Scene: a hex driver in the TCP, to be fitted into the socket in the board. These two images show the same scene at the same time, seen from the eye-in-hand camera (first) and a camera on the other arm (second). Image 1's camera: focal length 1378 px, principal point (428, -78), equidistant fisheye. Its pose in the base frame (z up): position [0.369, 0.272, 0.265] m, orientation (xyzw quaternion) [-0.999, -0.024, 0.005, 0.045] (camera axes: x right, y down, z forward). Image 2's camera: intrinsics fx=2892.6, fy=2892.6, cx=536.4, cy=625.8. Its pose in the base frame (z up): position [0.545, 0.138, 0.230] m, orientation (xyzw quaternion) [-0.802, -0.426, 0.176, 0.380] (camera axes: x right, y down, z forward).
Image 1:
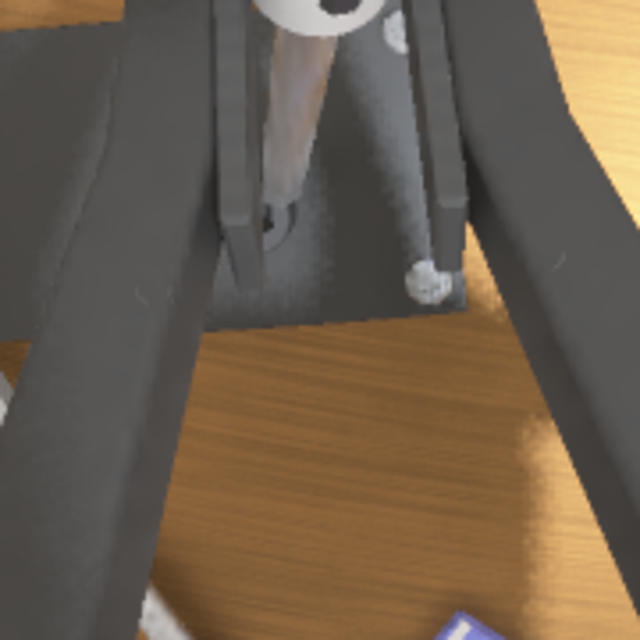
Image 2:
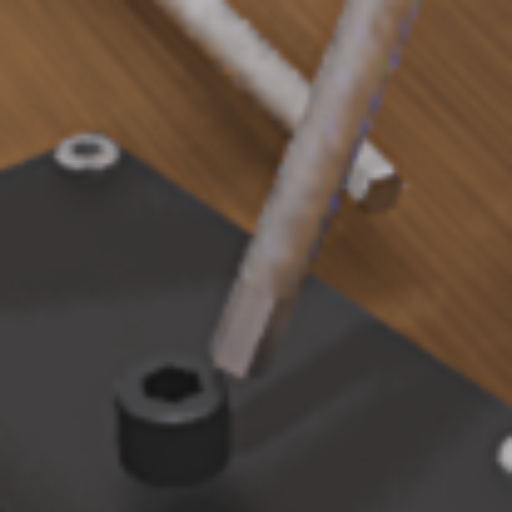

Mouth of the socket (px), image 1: (253, 218)
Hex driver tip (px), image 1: (280, 188)
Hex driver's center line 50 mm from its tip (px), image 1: (297, 86)
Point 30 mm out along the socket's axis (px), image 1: (221, 247)
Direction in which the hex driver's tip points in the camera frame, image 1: [-0.14, 0.40, 0.90]
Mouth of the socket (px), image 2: (171, 384)
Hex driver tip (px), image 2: (236, 363)
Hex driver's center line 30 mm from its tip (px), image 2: (345, 97)
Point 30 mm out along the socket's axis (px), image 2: (157, 112)
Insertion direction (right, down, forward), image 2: [-0.04, 0.76, 0.65]
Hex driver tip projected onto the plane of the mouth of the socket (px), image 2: (237, 389)
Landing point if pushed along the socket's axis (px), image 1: (282, 186)
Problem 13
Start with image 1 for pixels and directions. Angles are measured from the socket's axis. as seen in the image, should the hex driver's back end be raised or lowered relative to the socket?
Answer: it should be lowered.
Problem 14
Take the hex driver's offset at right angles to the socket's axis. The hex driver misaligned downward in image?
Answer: No
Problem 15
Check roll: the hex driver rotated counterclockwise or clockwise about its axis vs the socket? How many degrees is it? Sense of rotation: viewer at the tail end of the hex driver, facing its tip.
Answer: Clockwise, 1°
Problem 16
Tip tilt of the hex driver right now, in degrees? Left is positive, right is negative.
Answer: +8°
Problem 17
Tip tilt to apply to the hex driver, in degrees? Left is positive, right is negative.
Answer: -8°
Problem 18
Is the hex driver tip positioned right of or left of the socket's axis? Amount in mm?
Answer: Right, 4.3 mm
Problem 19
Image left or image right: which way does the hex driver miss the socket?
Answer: Image right
